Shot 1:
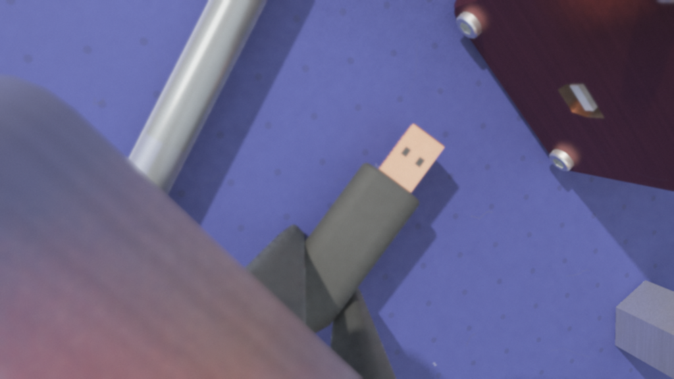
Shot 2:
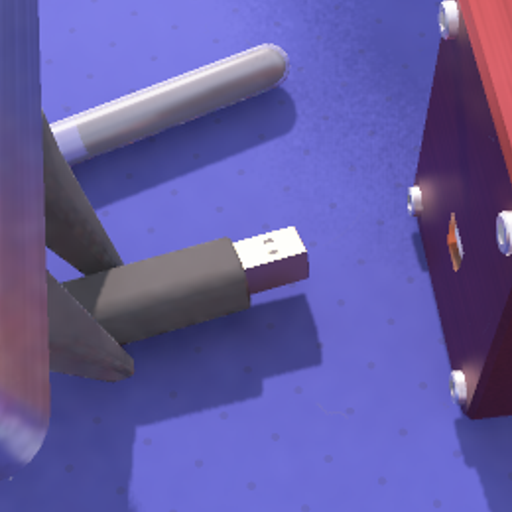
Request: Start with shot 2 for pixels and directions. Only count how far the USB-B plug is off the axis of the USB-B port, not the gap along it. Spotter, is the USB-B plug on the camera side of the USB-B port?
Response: No
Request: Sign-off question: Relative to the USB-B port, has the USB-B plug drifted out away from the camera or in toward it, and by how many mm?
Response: Out away from the camera, 19 mm
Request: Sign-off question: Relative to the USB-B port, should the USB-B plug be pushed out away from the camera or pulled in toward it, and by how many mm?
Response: In toward the camera, 19 mm
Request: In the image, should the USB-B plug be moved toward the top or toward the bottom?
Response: Bottom
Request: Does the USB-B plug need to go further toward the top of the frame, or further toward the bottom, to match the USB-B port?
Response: Further toward the bottom
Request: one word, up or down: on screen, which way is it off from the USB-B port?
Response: up
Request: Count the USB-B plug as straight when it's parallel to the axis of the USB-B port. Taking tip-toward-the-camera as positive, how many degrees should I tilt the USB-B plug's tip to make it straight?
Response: 4 degrees
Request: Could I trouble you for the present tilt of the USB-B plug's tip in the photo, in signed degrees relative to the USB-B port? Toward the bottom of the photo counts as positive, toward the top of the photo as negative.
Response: -10°
